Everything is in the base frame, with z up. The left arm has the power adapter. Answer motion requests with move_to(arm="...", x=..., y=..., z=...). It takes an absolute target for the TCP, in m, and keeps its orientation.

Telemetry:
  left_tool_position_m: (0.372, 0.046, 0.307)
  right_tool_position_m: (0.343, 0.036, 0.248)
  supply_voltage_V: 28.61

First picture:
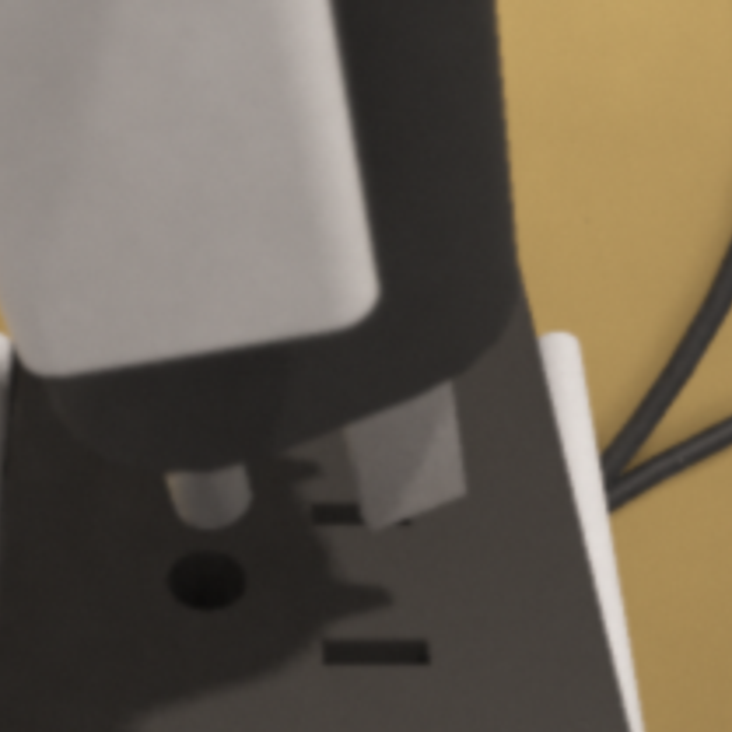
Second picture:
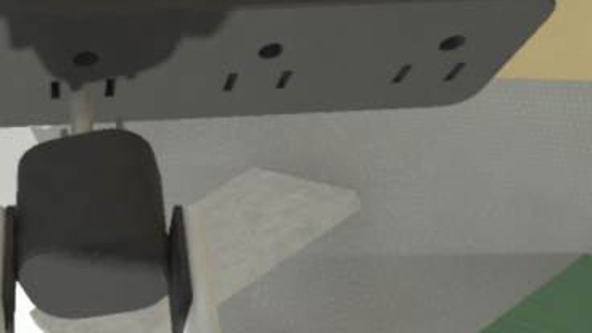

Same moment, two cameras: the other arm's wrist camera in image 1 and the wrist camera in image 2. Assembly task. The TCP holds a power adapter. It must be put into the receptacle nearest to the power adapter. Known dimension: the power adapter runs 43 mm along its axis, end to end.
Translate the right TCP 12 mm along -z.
move_to(arm="right", x=0.343, y=0.036, z=0.236)
